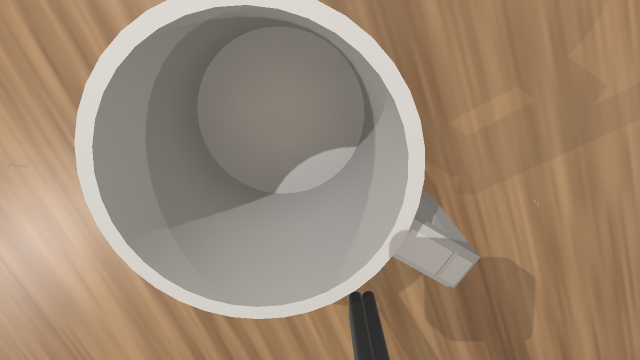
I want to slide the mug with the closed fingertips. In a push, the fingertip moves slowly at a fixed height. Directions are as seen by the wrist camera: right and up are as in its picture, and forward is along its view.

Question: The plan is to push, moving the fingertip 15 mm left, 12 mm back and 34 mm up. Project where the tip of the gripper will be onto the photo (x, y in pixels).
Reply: (314, 203)

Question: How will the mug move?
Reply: It slides along with almost no turn.
